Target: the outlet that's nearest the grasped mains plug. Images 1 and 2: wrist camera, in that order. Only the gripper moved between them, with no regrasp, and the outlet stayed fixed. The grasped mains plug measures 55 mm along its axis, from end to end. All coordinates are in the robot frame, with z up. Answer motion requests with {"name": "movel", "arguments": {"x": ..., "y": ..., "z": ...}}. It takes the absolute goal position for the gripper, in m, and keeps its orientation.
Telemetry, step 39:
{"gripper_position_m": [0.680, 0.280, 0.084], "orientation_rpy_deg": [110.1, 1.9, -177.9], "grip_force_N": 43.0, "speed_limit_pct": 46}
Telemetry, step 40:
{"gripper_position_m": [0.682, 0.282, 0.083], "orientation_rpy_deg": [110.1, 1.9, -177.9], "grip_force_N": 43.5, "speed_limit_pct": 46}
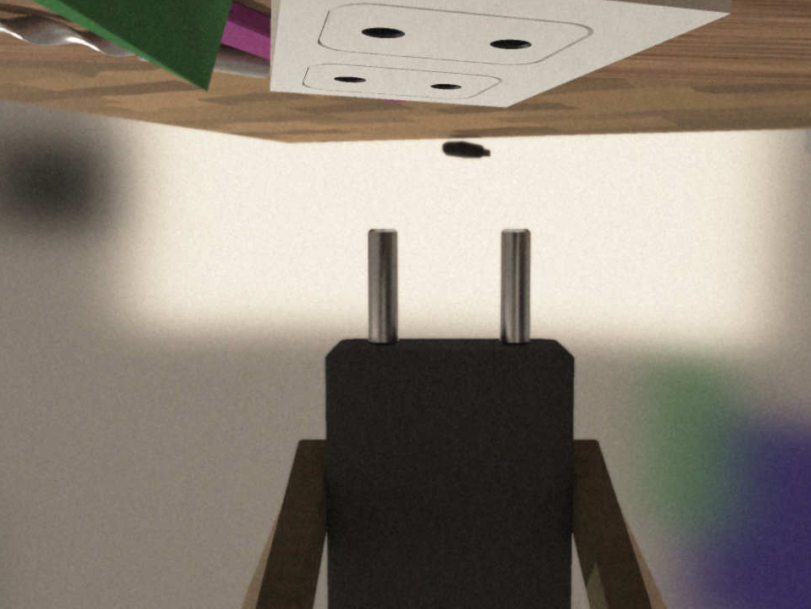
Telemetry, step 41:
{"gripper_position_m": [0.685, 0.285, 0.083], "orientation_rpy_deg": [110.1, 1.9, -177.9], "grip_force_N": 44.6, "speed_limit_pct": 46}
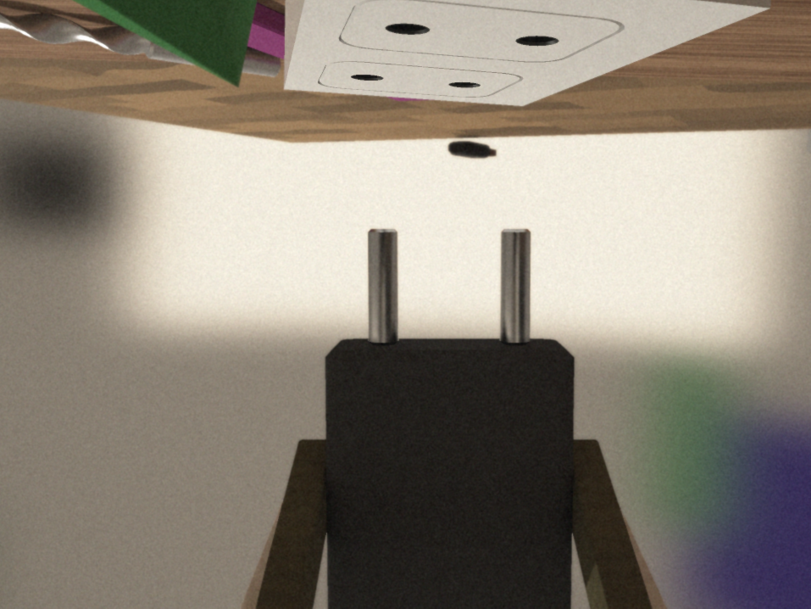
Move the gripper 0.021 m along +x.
{"name": "movel", "arguments": {"x": 0.706, "y": 0.285, "z": 0.083}}

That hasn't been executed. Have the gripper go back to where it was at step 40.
{"name": "movel", "arguments": {"x": 0.682, "y": 0.282, "z": 0.083}}
